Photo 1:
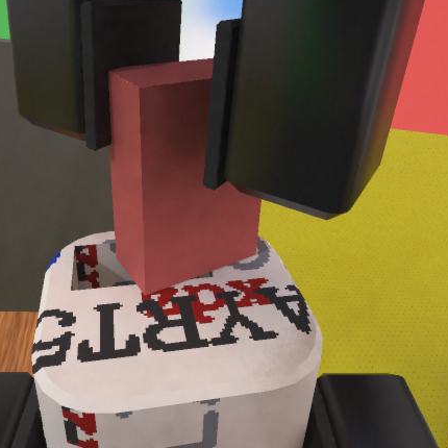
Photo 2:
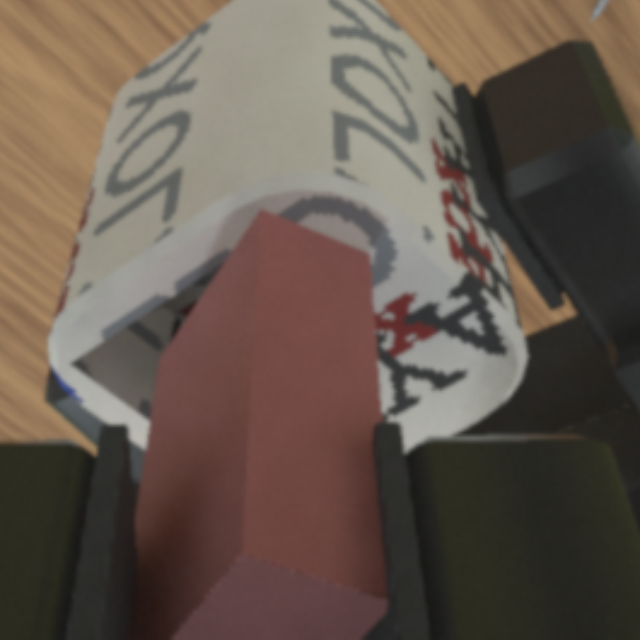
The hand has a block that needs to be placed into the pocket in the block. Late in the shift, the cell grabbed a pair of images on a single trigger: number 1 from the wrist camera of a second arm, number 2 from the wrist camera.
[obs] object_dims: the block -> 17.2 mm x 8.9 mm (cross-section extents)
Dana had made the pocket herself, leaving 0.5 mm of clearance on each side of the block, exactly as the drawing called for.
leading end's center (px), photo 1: (186, 256)
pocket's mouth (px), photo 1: (141, 260)
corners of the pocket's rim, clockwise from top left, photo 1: (74, 246), (199, 235), (214, 276), (70, 290)
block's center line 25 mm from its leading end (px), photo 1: (190, 76)
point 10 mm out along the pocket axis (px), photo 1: (139, 196)
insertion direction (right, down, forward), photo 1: [-0.03, 0.89, 0.45]
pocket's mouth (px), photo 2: (198, 344)
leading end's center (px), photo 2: (260, 308)
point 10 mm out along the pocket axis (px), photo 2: (185, 456)
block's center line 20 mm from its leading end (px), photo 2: (248, 561)
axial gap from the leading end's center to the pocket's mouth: 0.1 mm
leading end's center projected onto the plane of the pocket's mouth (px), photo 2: (260, 306)
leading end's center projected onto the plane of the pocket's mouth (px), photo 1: (186, 257)
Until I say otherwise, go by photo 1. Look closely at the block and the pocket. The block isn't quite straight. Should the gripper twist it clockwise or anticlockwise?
clockwise
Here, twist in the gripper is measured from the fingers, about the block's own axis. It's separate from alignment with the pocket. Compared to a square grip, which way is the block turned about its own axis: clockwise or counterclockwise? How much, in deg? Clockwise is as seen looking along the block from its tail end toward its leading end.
clockwise, 26°
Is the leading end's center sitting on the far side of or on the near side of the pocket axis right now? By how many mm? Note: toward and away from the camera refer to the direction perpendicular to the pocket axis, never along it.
far side, 0.6 mm
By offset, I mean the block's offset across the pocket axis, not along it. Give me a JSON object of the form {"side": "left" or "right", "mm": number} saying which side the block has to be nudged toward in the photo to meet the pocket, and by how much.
{"side": "left", "mm": 6.3}
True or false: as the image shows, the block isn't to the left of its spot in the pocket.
True
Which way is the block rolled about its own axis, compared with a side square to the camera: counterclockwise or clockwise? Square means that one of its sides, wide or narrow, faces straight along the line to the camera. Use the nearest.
counterclockwise
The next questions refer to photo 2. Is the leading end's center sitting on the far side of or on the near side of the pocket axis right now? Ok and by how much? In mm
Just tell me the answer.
near side, 4.4 mm
